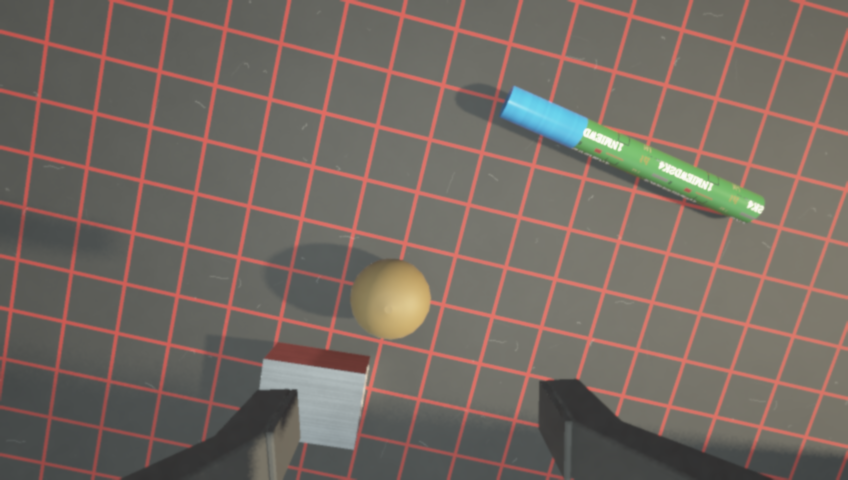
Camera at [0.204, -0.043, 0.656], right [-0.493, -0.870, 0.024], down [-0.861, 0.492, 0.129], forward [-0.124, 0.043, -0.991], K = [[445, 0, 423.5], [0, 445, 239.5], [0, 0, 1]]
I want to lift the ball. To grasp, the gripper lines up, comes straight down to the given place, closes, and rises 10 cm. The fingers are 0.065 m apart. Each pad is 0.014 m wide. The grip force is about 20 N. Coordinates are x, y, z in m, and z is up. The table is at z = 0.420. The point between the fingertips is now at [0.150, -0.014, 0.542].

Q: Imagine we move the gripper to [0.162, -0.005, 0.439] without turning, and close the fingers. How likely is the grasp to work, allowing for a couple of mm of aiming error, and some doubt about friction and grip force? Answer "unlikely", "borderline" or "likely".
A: likely
